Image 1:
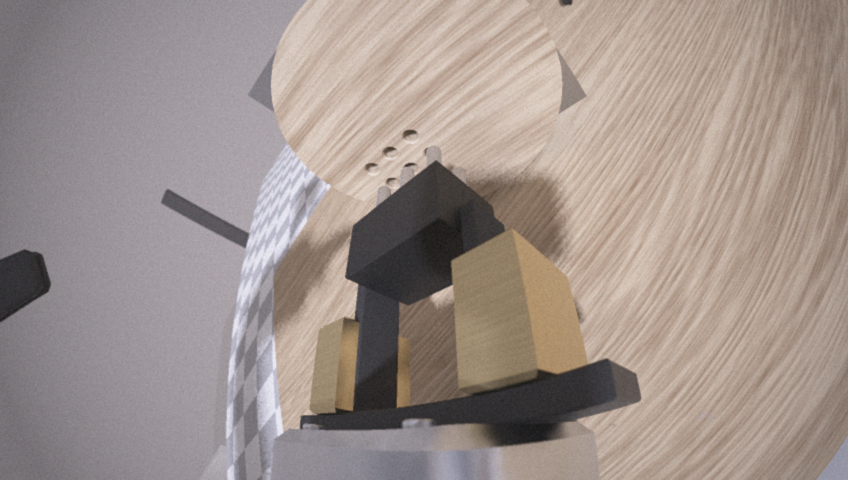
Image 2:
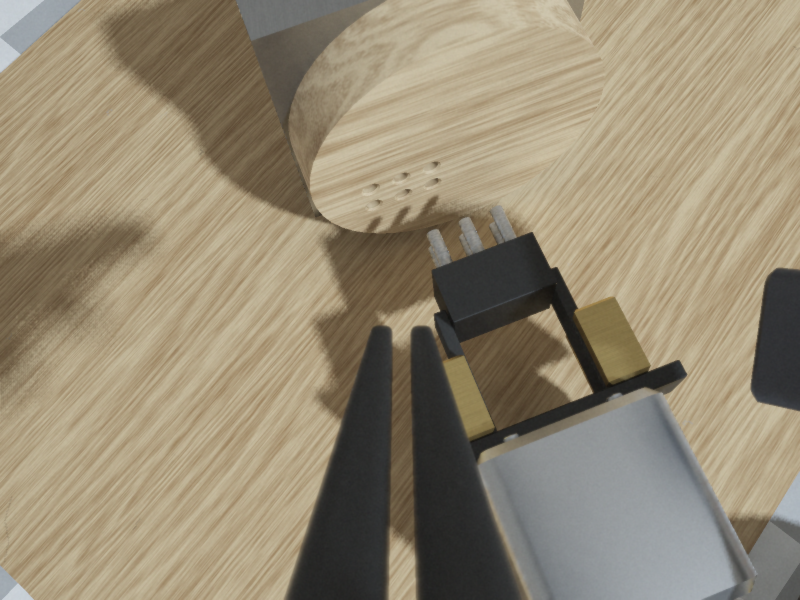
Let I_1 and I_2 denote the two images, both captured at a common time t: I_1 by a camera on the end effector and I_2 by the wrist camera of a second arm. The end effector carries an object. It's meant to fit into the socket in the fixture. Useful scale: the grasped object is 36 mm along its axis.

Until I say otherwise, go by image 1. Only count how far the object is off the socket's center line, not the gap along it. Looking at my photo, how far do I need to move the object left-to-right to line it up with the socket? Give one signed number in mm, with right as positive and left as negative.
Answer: -7.6 mm

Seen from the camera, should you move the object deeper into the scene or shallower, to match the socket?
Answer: Deeper
